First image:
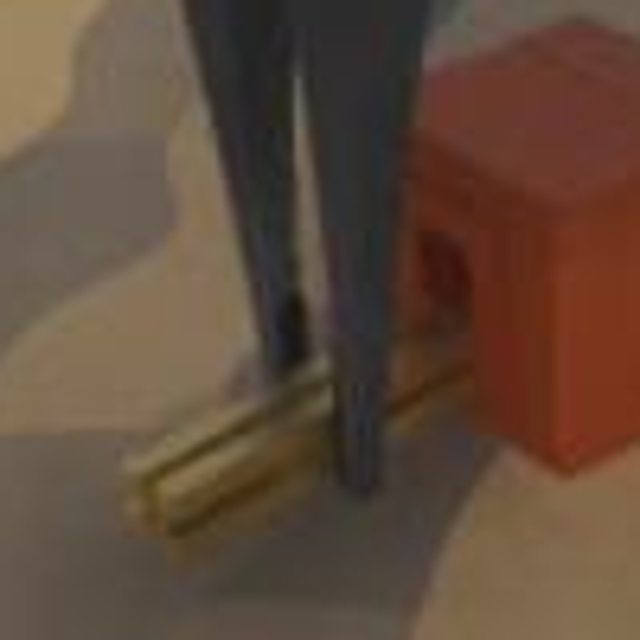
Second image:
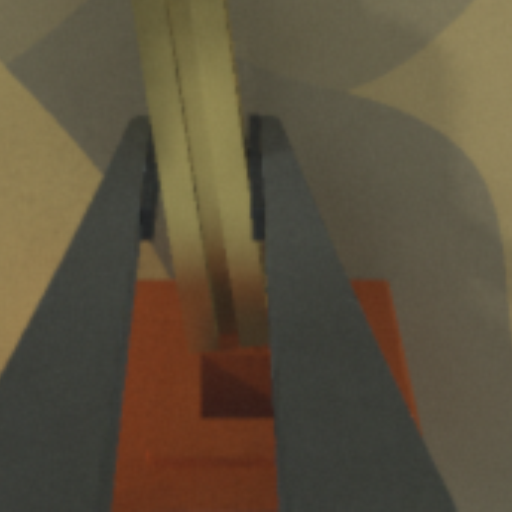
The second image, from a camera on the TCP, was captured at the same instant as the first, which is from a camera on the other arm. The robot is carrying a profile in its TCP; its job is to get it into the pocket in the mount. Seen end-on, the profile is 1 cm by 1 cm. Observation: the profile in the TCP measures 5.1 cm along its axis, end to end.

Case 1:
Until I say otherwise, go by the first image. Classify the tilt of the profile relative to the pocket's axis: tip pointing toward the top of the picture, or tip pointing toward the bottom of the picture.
up
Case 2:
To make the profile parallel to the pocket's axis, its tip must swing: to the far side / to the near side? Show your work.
Tip at (450,345)
50 mm back along its center line: (157,510)
If it were straight, that would be at (126,489)
The difference has a component of 16.4 px to the near side
At about 3.07 px/mm, that's 16.4 / 3.07 = 5.3 mm
Its rear end leans asin(5.3 / 50) = 6° that way, so its tip points to the far side
Answer: near side
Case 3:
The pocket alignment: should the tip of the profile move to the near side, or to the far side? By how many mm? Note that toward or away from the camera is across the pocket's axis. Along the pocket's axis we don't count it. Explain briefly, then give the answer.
The first image: tip at (450,345), pocket at (443,270)
The second image: tip at (229,322), pocket at (247,385)
Let g be the gap along the axis, d the offset away from the first image's camera, and s the offset downward in the first image
s ≈ 9.5 mm
In the first image it looks 3.0 mm out along the axis: 0.86 g + 0.52 d - 0.01 s = 3.0
In the second image it looks -2.3 mm across the axis (right is positive): 0.78 d - 0.62 s = -2.3
Solving: g = 0.8 mm, d = 4.6 mm
Answer: near side, 4.6 mm
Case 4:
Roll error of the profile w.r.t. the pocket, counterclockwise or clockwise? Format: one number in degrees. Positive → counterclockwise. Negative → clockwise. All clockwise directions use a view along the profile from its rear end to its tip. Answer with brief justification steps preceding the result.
Across its tip, its midline runs from (449,313) to (452,377)
Matched to the pocket, that would run from (449,313) to (452,377)
So it's rolled about 0°
Answer: 0
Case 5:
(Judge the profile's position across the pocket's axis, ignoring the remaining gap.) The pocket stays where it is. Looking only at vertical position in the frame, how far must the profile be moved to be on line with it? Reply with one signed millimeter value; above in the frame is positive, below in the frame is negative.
+9.5 mm
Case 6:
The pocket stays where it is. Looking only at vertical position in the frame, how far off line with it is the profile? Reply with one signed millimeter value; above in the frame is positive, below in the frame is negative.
-9.5 mm
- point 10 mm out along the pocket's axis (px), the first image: (381,296)
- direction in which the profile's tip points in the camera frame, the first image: [0.66, -0.33, 0.67]
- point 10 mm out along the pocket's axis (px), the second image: (248,309)
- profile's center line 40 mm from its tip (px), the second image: (184,24)
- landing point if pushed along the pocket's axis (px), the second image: (229,328)
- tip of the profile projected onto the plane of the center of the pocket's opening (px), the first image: (455,343)
